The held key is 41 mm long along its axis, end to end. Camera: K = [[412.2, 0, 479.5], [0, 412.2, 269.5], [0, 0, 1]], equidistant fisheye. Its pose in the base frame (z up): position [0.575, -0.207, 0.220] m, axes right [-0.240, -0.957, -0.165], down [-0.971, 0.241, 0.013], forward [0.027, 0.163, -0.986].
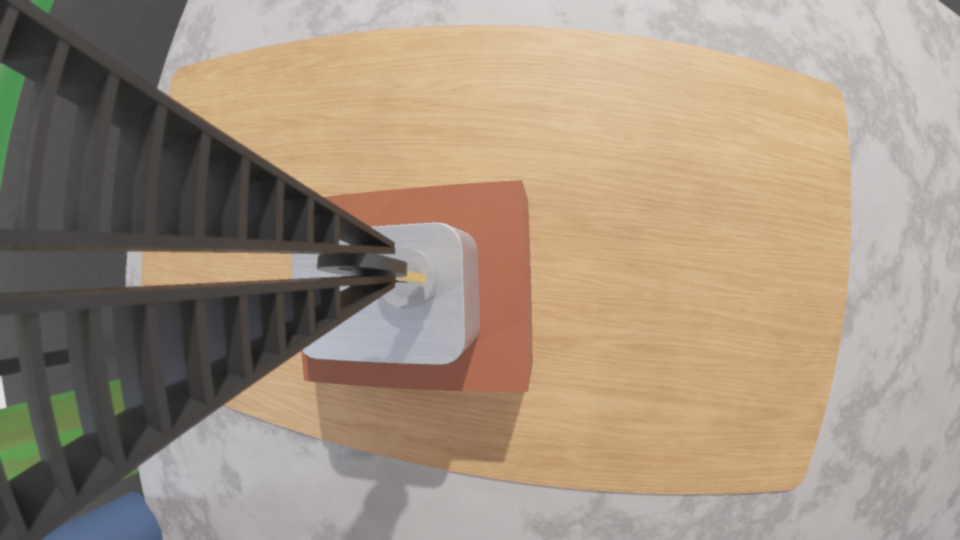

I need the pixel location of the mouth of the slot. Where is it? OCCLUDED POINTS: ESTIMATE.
(404, 278)

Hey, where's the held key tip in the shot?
(422, 280)

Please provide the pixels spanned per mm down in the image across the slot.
3.0

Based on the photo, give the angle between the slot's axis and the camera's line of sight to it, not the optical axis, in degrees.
20.1

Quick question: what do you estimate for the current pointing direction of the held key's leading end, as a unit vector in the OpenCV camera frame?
[0.40, 0.14, 0.90]

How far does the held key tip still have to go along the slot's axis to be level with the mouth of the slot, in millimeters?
3 mm

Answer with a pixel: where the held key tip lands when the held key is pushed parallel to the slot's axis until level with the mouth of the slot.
(424, 279)

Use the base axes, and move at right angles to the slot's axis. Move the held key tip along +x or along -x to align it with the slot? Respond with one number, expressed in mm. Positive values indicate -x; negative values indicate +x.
-2

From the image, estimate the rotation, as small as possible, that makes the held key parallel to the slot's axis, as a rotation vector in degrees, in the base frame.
[12, -12, 0]

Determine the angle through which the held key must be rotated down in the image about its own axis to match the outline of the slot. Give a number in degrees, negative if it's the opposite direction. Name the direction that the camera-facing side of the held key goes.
-1.3

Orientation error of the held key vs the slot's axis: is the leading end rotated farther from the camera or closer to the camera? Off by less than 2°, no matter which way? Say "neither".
Closer

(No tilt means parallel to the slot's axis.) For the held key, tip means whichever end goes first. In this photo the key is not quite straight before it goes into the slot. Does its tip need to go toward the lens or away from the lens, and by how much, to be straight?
Away from the lens, 13.7°

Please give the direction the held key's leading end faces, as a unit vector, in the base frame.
[-0.21, -0.21, -0.96]

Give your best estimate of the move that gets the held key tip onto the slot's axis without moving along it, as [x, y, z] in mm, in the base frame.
[2.0, 6.8, 0.0]

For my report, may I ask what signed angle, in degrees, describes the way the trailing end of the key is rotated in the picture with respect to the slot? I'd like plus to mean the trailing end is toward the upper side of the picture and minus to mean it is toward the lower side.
+10.2°

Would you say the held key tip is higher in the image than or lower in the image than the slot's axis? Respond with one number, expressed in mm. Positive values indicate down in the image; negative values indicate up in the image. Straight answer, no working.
+1

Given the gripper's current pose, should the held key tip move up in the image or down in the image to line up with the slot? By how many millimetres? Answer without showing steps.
1 mm up

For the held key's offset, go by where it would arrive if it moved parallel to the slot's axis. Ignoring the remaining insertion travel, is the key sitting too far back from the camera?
No.

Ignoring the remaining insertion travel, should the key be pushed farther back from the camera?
Yes.

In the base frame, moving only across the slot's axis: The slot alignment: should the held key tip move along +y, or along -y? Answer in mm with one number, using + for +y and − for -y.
+7
